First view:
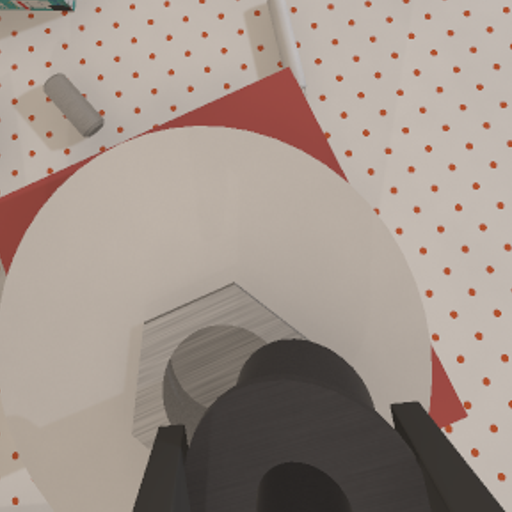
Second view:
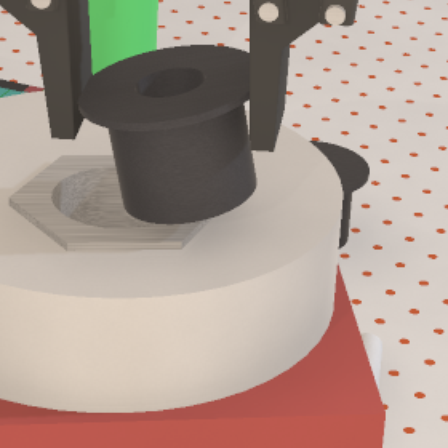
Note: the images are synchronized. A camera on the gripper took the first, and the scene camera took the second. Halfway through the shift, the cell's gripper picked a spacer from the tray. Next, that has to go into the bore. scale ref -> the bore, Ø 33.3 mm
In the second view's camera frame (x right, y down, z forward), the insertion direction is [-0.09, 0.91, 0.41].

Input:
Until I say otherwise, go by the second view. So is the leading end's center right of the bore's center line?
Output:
Yes

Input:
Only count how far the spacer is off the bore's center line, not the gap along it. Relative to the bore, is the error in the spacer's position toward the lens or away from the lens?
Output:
Toward the lens

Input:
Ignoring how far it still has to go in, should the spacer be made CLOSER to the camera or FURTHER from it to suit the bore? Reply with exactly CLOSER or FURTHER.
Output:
FURTHER

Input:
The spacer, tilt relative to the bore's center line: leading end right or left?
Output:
Right

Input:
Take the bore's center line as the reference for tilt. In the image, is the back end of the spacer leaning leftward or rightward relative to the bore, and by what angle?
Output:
Leftward, 12°
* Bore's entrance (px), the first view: [226, 393]
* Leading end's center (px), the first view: [302, 410]
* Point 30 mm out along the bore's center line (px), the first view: [231, 479]
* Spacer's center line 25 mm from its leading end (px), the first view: [303, 493]
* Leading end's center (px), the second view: [190, 191]
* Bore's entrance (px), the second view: [119, 196]
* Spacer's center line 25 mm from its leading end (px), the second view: [173, 99]
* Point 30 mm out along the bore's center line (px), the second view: [122, 86]
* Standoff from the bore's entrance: 5.4 mm
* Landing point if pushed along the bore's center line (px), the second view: [189, 211]
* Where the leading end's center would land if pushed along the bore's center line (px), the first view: [298, 398]

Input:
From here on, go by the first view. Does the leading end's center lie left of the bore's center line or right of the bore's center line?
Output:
Right

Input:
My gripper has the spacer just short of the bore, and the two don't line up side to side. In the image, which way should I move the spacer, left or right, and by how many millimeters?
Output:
Left, 18.0 mm
